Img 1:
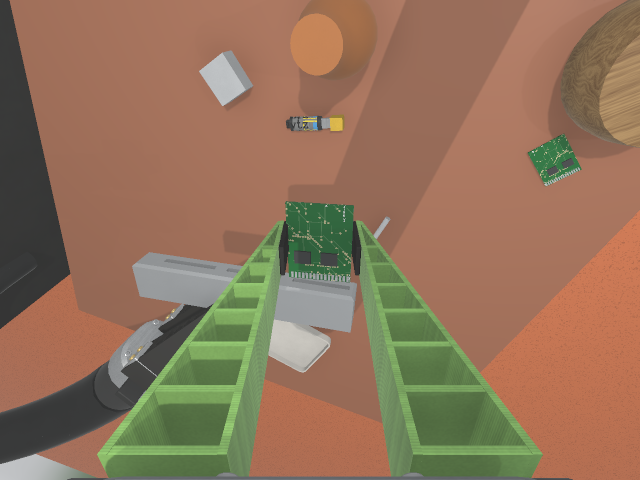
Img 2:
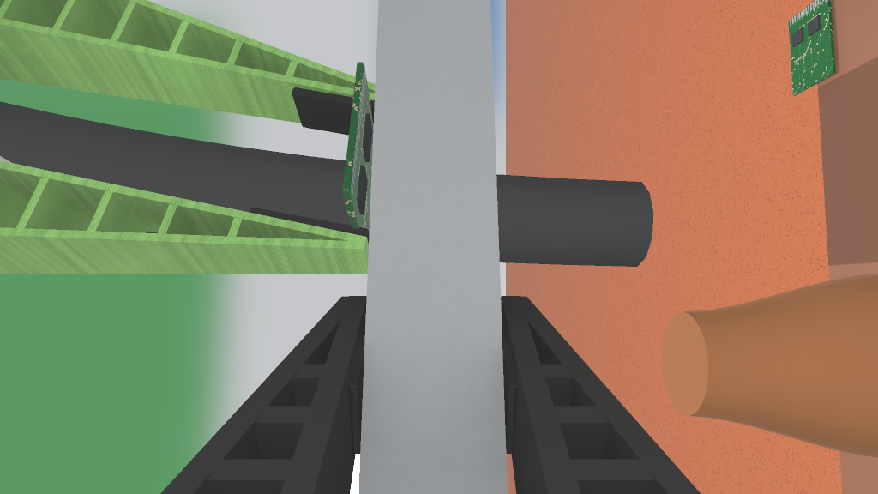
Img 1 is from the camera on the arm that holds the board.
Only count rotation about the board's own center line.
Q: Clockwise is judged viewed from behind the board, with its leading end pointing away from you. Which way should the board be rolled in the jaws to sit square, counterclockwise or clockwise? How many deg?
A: counterclockwise, 9°
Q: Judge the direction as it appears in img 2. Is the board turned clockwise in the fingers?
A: no
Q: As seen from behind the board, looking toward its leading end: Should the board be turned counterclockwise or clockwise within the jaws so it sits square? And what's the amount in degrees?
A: counterclockwise, 9°
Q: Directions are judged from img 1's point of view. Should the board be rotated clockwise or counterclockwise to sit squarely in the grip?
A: counterclockwise
